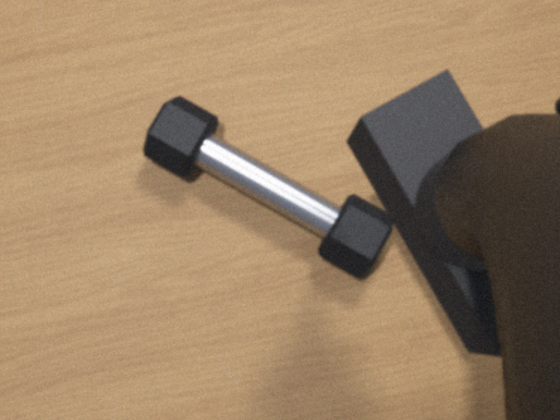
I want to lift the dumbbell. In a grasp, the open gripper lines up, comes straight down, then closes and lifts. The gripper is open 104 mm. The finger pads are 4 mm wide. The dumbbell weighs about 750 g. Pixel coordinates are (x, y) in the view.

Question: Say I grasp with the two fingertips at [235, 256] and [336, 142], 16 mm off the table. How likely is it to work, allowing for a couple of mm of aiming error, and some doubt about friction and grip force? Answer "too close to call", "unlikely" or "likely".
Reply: too close to call
